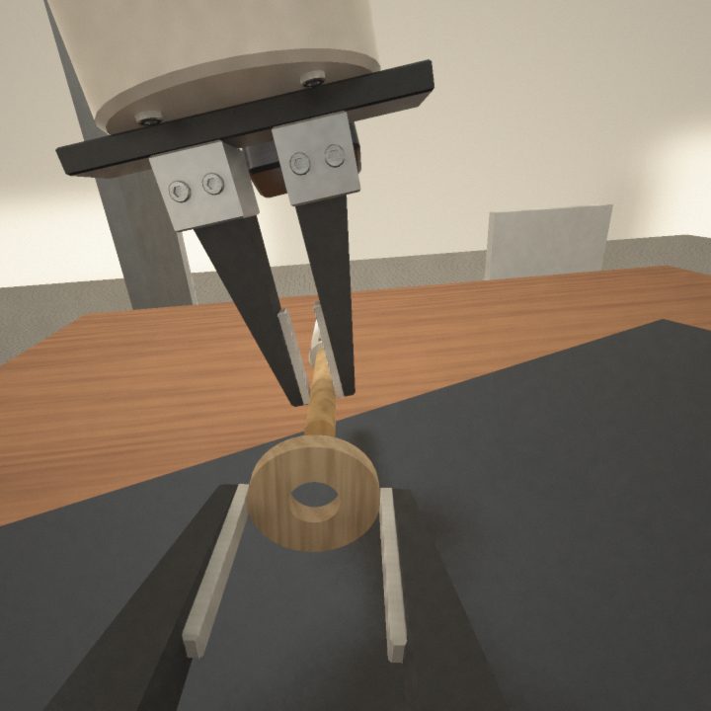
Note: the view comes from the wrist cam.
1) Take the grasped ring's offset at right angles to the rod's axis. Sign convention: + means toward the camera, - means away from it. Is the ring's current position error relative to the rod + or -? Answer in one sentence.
The error is -.
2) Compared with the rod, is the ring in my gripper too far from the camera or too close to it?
It's too far from the camera.
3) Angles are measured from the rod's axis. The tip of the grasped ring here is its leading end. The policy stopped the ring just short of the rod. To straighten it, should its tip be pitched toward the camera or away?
Its tip should be pitched away from the camera.
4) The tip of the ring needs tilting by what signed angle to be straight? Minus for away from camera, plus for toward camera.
-3°
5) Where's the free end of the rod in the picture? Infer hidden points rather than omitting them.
(319, 433)
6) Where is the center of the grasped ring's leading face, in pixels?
(315, 487)
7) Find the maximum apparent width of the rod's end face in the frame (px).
31 px
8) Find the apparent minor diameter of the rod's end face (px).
27 px
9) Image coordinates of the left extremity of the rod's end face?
(304, 432)
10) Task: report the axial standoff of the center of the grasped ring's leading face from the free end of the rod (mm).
20.7 mm
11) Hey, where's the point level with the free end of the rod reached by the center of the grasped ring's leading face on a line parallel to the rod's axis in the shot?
(319, 435)
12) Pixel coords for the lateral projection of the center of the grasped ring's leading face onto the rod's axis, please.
(315, 485)
